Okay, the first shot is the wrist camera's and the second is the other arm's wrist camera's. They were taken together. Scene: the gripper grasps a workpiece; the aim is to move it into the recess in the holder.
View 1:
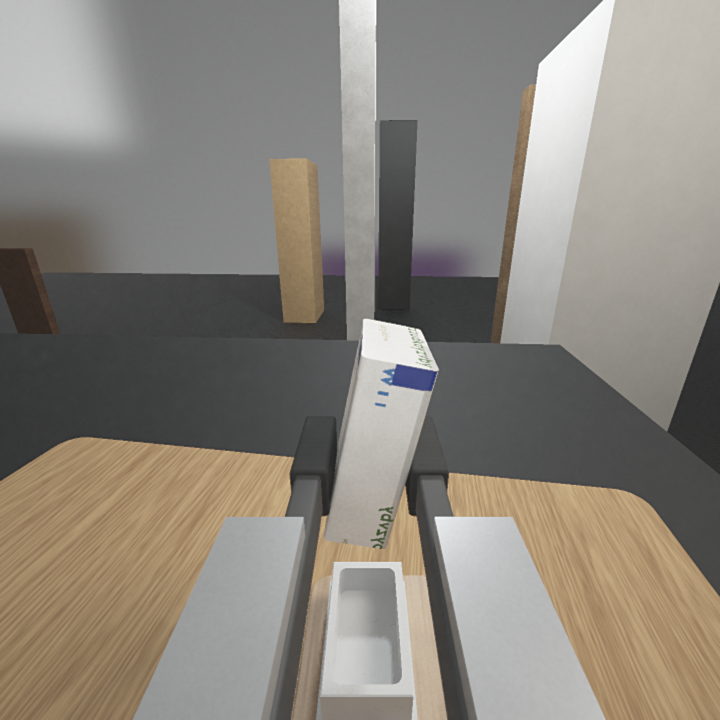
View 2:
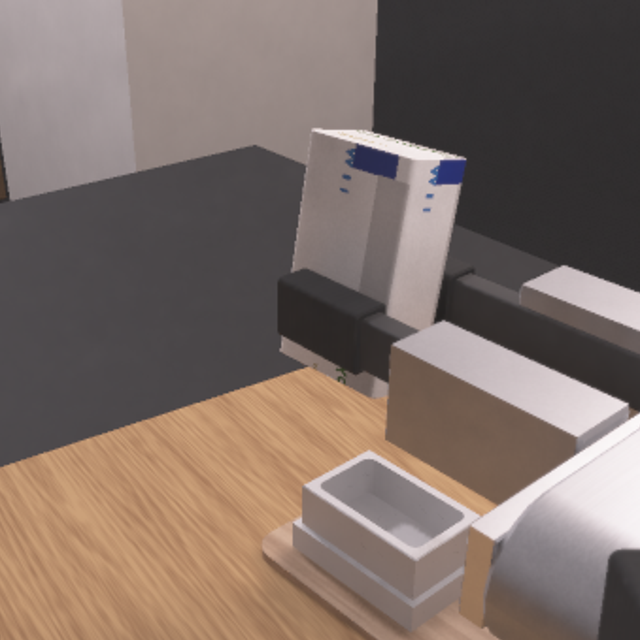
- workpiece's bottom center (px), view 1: (357,501)
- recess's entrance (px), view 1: (367,618)
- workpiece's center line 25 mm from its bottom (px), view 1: (371,442)
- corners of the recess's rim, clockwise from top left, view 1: (340,567), (394,567), (402,684), (330,684)
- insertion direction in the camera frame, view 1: [0.00, 0.93, 0.37]
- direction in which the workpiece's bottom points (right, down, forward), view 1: [-0.20, 0.92, 0.34]
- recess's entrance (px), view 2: (390,500)
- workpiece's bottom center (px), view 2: (349,368)
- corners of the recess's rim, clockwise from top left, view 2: (316,485), (369,456), (468,515), (415,550)
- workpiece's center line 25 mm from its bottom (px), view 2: (364,281)
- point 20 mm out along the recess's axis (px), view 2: (394,442)
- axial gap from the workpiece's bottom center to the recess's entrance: 38.5 mm
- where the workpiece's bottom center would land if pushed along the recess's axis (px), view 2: (345,482)
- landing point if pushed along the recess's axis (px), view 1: (358,578)

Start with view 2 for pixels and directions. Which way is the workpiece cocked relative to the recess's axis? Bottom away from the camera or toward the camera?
toward

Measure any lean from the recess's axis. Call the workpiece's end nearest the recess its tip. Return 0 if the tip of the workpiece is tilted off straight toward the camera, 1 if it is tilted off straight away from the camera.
0

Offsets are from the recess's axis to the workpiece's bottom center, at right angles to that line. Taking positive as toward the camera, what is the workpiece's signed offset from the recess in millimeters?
-7.5 mm

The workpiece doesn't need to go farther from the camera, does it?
No, it doesn't.

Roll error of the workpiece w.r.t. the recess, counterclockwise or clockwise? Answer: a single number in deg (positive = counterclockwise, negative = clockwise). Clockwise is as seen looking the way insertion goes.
0

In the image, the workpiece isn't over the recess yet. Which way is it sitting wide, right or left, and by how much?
Left, 13.3 mm

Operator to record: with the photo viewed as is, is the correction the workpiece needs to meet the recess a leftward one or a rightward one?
Rightward

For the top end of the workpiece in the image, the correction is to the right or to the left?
left

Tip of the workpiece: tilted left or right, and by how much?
Left by 7°

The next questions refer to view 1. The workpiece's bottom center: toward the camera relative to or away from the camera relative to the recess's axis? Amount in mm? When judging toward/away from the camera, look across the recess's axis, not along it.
15.0 mm away

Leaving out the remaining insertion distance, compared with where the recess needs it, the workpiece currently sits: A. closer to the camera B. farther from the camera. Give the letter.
B
